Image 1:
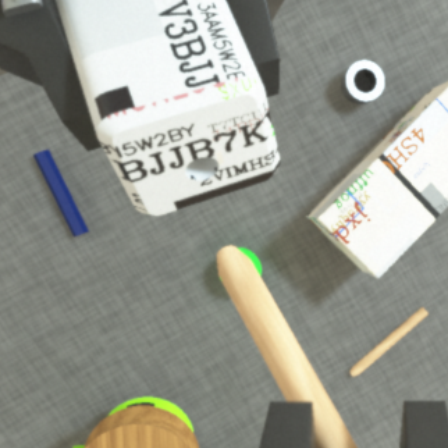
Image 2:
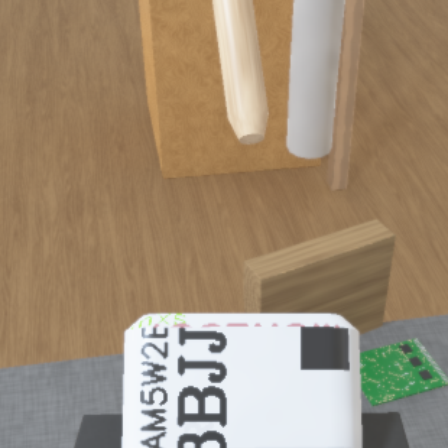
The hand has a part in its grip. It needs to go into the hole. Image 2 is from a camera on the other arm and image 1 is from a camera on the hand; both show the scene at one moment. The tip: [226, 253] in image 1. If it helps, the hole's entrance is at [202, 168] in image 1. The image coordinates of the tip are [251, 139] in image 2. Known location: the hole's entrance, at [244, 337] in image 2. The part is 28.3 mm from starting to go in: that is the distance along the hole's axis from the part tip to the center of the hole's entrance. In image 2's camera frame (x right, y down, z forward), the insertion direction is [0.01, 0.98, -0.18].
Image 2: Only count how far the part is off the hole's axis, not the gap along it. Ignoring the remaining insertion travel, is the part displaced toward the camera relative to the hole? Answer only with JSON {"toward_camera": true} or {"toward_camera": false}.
{"toward_camera": true}
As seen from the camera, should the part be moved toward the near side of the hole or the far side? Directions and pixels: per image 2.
far
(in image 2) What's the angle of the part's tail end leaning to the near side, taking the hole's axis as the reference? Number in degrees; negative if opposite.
2
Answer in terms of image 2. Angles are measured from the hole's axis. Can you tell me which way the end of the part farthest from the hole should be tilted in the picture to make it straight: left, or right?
Right
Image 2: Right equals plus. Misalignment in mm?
1 mm
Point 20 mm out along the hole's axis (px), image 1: [230, 245]
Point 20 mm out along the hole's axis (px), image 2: [243, 215]
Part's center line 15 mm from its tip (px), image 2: [238, 46]
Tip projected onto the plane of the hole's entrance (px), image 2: [252, 323]
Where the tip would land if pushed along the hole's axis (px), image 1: [184, 137]
